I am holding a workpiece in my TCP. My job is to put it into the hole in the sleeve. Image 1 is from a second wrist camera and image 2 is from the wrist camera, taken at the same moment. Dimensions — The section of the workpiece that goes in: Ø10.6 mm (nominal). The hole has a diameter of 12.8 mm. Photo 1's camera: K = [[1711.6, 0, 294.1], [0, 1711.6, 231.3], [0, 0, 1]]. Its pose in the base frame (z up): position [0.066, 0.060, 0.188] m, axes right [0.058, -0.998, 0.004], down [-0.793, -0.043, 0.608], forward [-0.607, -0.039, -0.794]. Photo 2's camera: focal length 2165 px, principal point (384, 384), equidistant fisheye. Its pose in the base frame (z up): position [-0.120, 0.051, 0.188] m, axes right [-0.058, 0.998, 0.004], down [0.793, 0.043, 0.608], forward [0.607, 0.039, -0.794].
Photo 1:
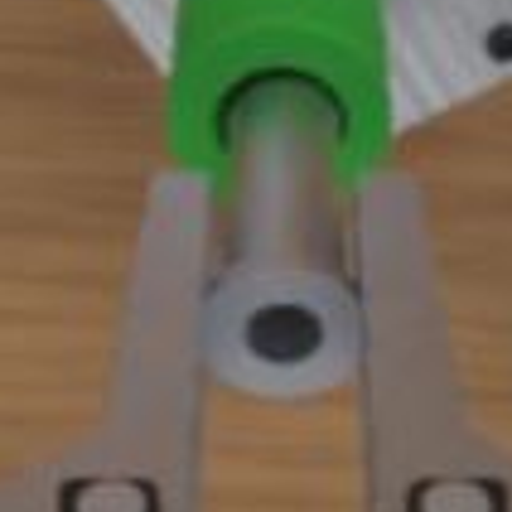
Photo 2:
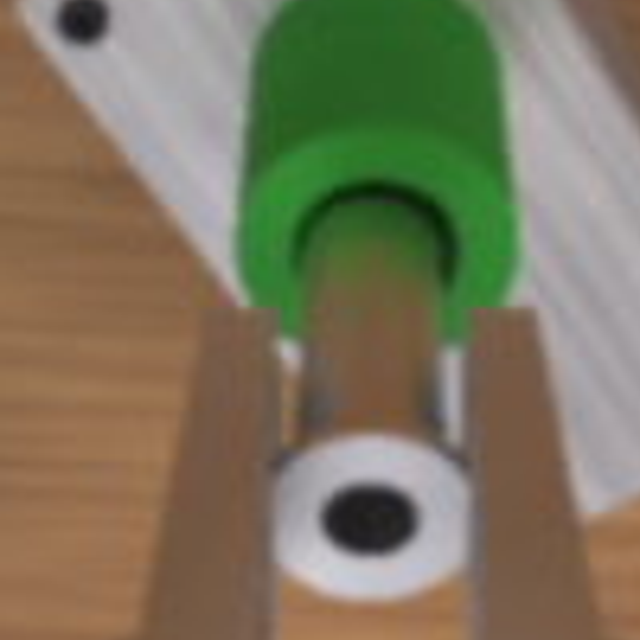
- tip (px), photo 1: (283, 124)
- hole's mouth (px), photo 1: (279, 125)
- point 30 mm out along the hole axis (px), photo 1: (278, 325)
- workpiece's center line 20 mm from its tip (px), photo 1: (283, 251)
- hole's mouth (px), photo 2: (376, 252)
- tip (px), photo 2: (370, 255)
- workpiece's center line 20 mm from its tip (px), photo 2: (370, 415)
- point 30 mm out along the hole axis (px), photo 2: (377, 505)
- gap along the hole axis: 0 mm
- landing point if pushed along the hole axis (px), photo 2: (370, 254)
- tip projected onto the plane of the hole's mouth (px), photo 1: (283, 124)
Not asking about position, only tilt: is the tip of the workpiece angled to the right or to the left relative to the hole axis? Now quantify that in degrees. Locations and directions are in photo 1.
0°
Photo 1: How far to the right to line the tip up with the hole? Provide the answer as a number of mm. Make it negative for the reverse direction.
0
